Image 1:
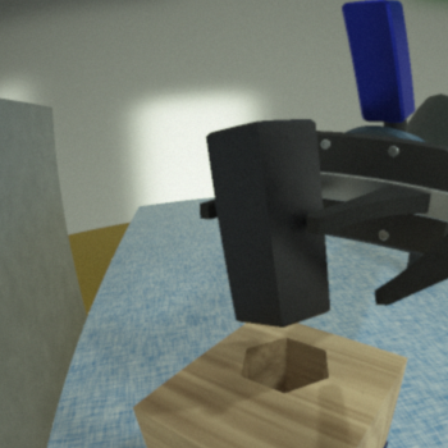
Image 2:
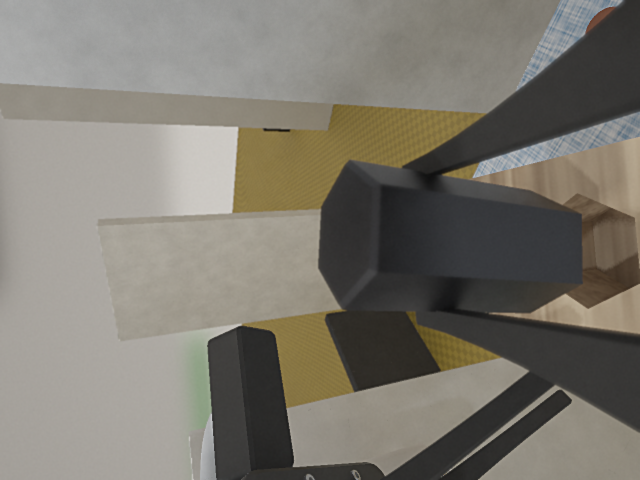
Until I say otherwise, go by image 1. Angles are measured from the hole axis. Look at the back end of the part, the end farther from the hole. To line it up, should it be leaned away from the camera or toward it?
Toward it
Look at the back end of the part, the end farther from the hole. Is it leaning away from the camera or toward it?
Away
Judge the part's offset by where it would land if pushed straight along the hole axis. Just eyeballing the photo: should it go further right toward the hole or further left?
It should go further right.
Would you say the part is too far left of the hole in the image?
Yes
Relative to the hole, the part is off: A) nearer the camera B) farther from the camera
B
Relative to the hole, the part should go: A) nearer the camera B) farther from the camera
A
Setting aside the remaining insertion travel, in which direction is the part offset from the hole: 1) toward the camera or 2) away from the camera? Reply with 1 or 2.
2
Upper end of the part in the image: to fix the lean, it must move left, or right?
right
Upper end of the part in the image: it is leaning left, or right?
left
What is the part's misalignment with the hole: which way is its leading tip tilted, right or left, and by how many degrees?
Right, 7.3 degrees
